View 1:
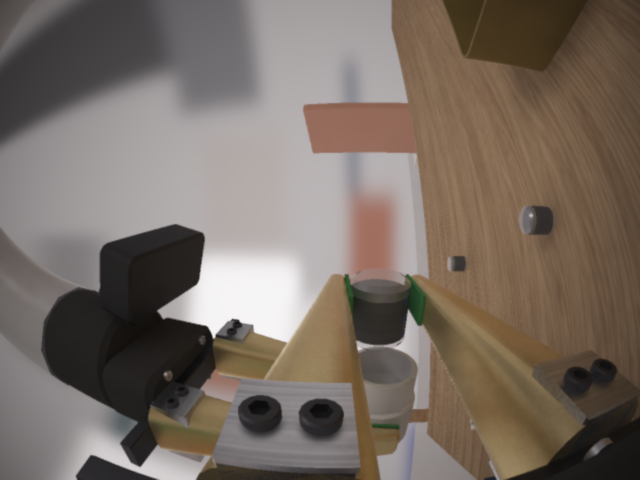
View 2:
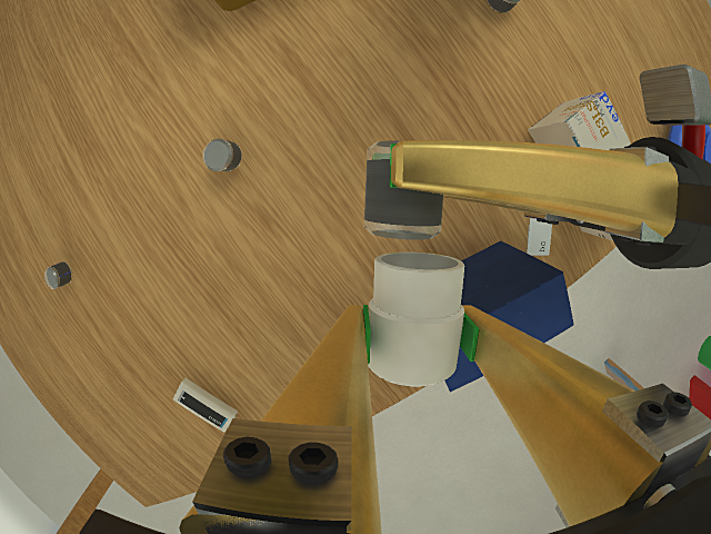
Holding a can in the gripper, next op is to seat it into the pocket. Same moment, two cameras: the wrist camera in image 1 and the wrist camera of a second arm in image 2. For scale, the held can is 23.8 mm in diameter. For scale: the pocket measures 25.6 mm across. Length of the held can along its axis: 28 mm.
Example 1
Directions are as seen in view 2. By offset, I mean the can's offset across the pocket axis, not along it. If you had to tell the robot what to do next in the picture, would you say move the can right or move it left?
I'd say move it right.
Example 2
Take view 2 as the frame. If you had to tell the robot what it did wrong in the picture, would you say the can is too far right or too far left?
I'd say it's too far left.
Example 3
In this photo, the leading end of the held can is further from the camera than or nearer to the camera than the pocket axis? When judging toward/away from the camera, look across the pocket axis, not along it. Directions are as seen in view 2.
Nearer
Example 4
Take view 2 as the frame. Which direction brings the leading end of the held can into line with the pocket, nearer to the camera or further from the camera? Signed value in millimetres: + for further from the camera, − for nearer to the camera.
4.8
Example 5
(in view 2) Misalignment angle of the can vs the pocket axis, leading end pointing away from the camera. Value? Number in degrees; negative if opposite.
0
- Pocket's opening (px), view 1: (382, 365)
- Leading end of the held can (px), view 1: (375, 338)
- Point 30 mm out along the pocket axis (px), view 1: (390, 299)
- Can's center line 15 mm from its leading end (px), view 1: (378, 306)
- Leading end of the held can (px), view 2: (402, 234)
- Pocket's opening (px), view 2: (419, 260)
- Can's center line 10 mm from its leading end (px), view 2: (403, 202)
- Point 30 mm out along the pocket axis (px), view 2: (423, 168)
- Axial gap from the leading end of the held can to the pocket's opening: 8.9 mm
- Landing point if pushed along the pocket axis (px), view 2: (400, 262)
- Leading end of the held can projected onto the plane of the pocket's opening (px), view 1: (373, 355)
